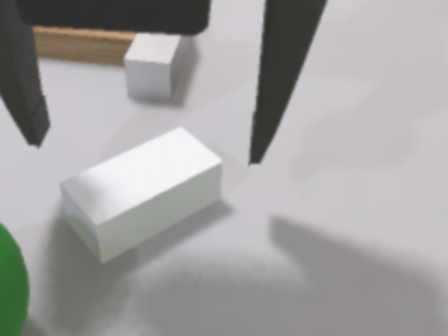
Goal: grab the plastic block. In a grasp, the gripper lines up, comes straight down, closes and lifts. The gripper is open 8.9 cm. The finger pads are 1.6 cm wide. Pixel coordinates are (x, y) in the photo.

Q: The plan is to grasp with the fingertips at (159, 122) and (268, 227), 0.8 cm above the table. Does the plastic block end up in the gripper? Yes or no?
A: Yes
